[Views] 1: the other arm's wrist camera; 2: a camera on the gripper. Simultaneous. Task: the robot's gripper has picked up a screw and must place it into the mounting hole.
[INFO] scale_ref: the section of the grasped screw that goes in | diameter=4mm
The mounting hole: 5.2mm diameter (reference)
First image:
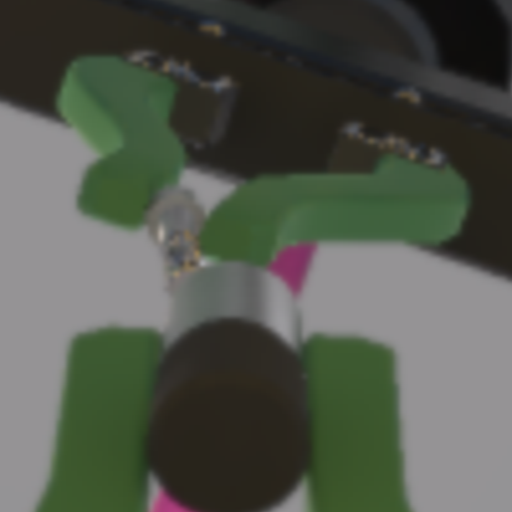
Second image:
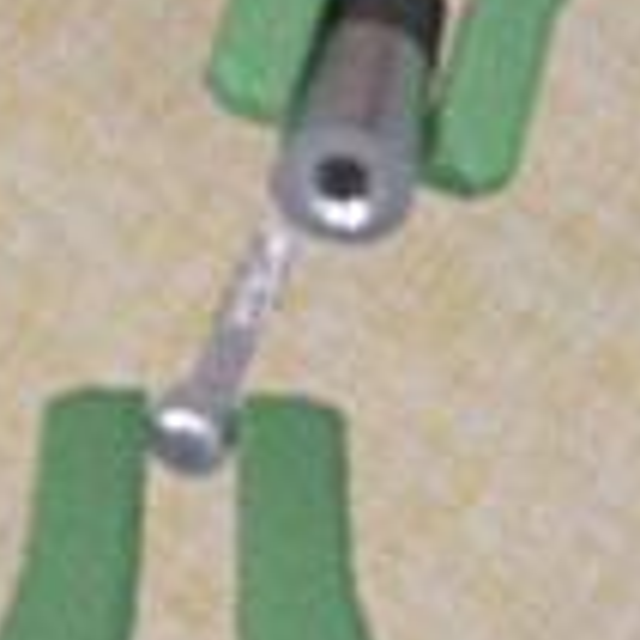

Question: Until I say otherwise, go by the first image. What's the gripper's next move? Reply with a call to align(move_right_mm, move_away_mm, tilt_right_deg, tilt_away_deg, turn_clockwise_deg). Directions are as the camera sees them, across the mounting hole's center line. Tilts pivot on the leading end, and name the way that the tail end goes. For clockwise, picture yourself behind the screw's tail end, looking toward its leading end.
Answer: align(4.3, 0.4, 6, 2, 0)
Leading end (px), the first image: [188, 288]
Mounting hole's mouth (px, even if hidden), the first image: [233, 326]
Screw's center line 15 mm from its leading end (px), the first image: [179, 237]
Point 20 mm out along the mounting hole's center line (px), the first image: [235, 258]
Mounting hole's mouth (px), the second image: [341, 188]
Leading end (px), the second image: [273, 242]
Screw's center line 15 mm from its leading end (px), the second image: [217, 371]
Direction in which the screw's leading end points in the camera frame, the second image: [0.33, -0.65, 0.68]
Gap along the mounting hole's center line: 8.5 mm
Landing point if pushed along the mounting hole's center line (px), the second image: [290, 175]
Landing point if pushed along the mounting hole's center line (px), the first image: [184, 319]
